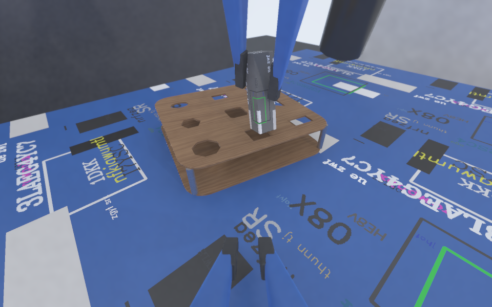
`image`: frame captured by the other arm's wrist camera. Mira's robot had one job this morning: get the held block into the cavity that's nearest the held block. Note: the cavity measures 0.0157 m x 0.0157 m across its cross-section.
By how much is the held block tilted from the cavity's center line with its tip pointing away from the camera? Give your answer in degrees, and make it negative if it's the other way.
-9.6

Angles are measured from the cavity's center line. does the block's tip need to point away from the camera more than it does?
yes

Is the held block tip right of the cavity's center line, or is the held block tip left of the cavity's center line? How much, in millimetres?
Right, 4 mm

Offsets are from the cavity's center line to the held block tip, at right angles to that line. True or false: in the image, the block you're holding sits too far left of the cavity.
False

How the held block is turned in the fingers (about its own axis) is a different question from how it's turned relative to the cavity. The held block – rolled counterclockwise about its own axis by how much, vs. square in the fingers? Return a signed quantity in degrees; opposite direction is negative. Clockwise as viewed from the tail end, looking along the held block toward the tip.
-32.4

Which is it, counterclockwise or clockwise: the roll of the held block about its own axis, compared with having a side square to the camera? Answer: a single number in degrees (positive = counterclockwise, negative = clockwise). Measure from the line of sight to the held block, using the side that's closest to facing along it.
30.2

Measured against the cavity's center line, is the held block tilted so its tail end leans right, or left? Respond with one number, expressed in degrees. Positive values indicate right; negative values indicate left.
-6.3

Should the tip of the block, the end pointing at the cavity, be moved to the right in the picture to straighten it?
No

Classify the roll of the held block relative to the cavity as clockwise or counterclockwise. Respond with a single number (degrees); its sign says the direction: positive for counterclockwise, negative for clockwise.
0.8

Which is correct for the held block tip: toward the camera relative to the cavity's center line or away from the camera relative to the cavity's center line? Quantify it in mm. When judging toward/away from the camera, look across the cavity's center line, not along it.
0 mm
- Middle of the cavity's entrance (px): (257, 132)
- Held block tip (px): (263, 129)
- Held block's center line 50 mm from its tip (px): (258, 61)
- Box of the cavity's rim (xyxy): [244, 125, 271, 140]
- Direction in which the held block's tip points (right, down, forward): [0.10, 0.88, 0.46]
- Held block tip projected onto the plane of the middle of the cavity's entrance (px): (262, 132)
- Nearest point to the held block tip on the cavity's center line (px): (257, 129)
